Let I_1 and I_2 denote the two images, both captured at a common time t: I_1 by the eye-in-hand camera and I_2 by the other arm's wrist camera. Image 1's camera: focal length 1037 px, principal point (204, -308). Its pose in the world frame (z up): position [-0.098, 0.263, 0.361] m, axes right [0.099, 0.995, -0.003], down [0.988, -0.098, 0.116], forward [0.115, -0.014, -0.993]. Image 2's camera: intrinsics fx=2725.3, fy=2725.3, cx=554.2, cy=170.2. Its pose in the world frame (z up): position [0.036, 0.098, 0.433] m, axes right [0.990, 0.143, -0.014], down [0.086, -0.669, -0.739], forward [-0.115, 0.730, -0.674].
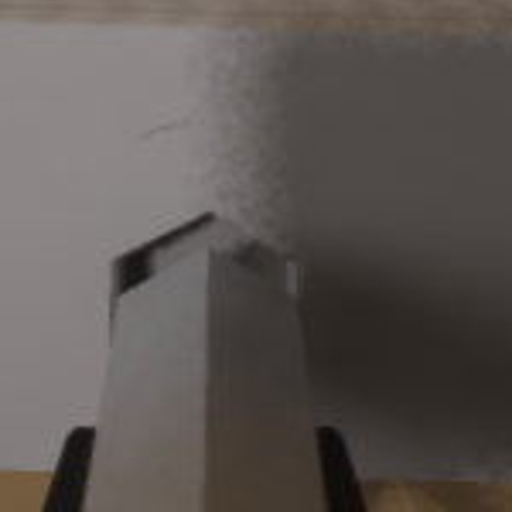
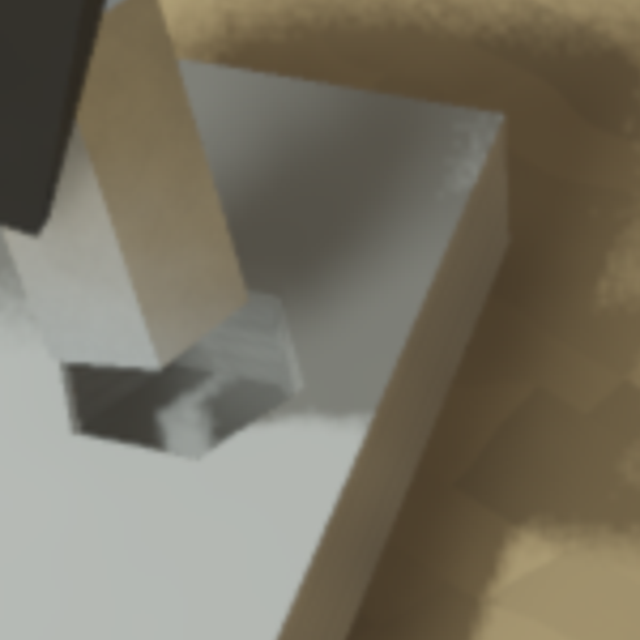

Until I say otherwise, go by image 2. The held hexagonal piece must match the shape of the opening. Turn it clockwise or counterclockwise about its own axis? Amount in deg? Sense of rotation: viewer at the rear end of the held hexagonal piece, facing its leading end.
Clockwise, 2°

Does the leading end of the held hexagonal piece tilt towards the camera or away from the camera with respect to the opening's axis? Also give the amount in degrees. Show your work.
If it were straight, the held hexagonal piece would be seen about 46° from end-on
It's seen about 49° from end-on
Its rear end leans 49 - 46 = 3° away from the camera, so its leading end points towards the camera
=> Towards, 3°

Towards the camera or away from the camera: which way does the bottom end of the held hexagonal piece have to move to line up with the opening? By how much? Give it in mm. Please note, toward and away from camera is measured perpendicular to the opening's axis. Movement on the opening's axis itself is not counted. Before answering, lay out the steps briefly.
Image 2: leading end at (141, 293), opening at (178, 363)
Image 1: leading end at (207, 349), opening at (206, 314)
Let g be the gap along the axis, d the offset away from image 2's camera, and s the offset to the right in image 2
s ≈ -2.2 mm
In image 2 it looks 6.5 mm out along the axis: 0.7 g + 0.72 d = 6.5
In image 1 it looks 2.9 mm out along the axis: 0.61 g - 0.35 d + 0.71 s = 2.9
Solving: g = 8.0 mm, d = 1.2 mm
=> Towards, 1.2 mm
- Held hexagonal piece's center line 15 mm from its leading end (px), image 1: (206, 463)
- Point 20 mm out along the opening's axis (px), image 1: (205, 482)
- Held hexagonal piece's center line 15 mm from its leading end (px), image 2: (97, 161)
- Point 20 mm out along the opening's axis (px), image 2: (152, 195)
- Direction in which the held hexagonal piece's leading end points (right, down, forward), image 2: [0.14, 0.75, 0.65]
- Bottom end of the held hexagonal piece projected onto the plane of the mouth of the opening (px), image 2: (151, 357)
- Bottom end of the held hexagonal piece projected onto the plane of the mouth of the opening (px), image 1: (207, 292)
